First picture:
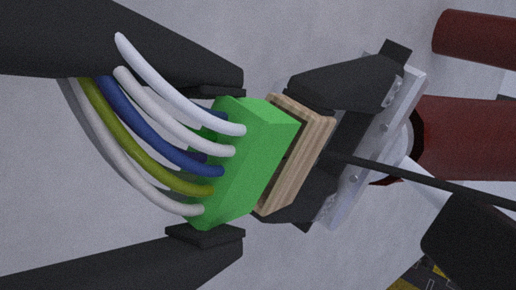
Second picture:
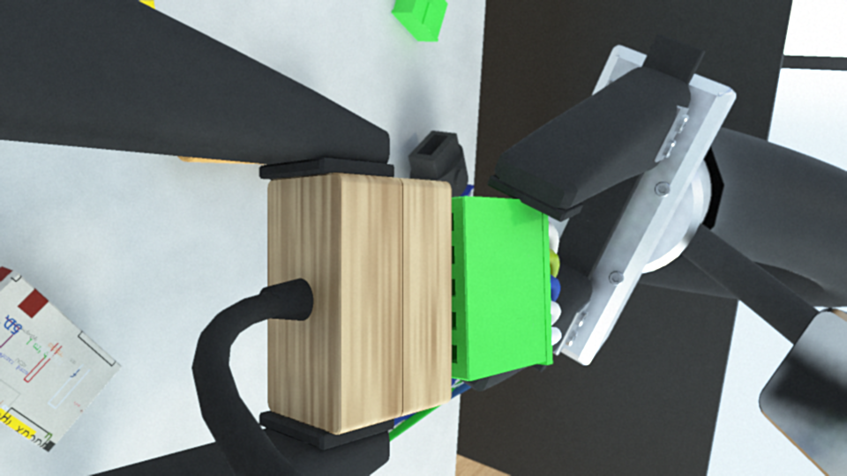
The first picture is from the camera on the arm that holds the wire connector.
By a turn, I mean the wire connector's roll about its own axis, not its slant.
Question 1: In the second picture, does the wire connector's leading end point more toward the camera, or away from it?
Toward

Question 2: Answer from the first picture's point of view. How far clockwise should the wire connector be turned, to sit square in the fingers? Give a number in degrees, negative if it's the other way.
-31
